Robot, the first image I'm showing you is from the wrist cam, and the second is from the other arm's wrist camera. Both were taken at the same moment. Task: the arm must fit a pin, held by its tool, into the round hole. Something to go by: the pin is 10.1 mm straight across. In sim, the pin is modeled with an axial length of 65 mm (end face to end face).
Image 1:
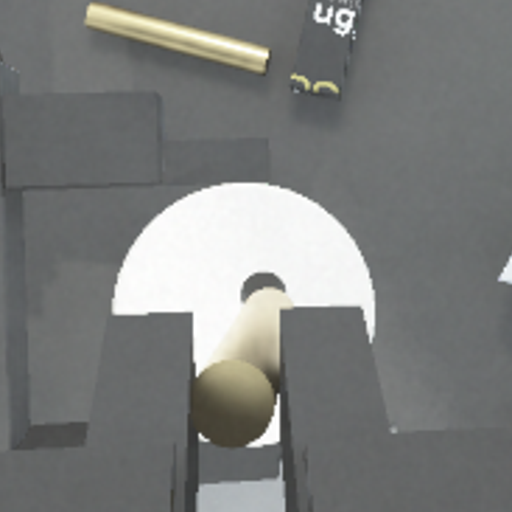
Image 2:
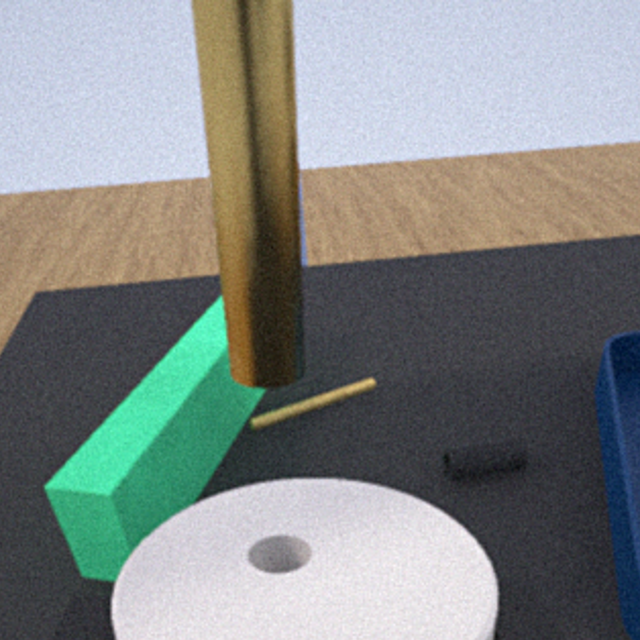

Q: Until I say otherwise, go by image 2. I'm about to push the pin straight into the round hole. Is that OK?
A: Not yet. Swing the pin's rear end 6 degrees farther from the camera, pivoting on its tip. Then guide it straight in.
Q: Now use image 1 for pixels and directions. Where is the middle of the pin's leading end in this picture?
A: (269, 315)
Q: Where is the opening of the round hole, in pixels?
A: (263, 294)
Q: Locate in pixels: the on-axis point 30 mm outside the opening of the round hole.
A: (269, 315)
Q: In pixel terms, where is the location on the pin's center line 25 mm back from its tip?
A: (258, 339)
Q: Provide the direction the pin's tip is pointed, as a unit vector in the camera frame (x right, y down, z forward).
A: [0.04, 0.01, 1.00]
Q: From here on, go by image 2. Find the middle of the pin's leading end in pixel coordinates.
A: (268, 371)
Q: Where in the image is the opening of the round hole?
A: (280, 553)
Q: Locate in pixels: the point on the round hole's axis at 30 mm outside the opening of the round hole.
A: (269, 374)
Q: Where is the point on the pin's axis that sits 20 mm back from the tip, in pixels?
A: (257, 215)
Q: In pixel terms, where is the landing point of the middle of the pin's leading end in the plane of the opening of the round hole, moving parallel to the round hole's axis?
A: (279, 553)
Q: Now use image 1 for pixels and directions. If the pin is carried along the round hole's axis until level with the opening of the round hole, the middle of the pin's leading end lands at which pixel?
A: (263, 294)
